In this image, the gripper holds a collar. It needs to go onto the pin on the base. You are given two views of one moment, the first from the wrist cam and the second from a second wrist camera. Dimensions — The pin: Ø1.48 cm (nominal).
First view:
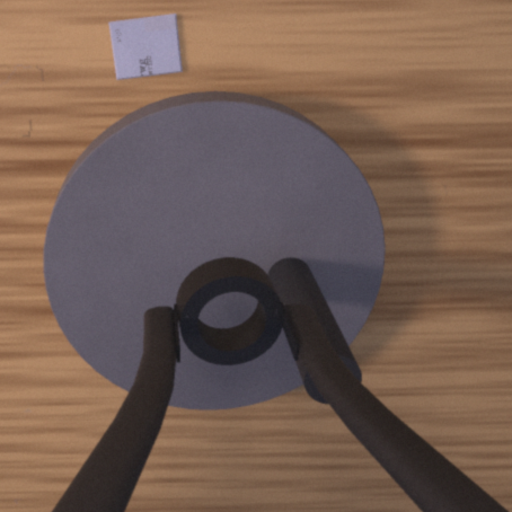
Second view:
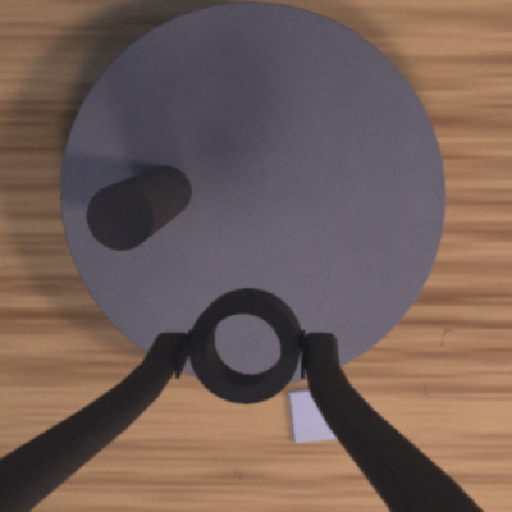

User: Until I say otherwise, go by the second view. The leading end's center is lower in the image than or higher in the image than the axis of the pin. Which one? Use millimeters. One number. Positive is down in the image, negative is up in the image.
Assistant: 26.4
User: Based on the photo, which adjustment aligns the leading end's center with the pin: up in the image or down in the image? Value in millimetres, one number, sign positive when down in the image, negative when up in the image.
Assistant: -26.4
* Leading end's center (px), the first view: (225, 300)
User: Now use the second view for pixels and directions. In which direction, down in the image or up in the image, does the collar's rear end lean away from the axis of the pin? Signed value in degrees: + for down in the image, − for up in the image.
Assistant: -3
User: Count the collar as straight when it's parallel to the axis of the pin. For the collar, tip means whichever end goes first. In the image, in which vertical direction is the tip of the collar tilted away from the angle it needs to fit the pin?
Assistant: Down
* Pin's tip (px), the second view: (120, 217)
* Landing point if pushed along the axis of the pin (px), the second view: (251, 333)
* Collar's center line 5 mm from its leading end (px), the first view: (229, 312)
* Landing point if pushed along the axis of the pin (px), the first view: (223, 290)
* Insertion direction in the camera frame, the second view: [0.02, -0.20, 0.98]
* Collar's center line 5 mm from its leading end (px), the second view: (246, 345)
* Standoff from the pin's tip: 5.1 mm
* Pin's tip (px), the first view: (333, 380)
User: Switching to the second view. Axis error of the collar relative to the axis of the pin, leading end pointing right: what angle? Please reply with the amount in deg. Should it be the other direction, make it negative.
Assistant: 3
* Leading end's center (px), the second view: (249, 340)
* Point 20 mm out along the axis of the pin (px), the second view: (95, 231)
